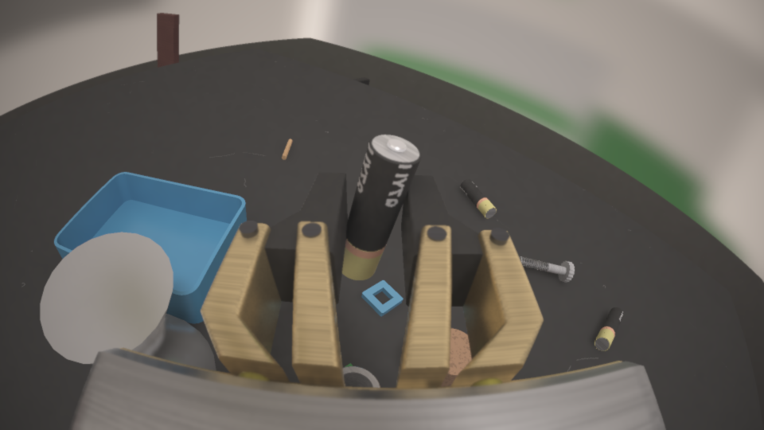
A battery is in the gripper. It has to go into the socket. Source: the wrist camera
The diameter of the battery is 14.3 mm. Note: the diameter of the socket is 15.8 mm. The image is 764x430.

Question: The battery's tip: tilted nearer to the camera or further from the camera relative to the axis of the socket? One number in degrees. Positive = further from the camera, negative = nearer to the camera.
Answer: 3

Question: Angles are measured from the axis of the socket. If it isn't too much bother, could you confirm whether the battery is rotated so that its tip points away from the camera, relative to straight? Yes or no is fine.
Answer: Yes

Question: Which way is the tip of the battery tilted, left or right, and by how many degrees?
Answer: Left, 4 degrees

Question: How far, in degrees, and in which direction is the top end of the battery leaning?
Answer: 4° to the right

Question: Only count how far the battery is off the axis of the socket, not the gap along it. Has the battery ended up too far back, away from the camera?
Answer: Yes

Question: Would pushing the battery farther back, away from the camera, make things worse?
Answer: Yes

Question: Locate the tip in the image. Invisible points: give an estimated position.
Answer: (356, 264)

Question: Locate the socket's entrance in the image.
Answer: (354, 389)

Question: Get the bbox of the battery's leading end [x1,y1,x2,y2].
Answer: [337, 249, 375, 281]

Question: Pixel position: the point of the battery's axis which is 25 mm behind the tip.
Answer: (373, 215)

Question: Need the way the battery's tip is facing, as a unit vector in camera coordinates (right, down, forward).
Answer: [-0.26, 0.71, 0.65]

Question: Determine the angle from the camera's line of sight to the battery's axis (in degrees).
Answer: 39
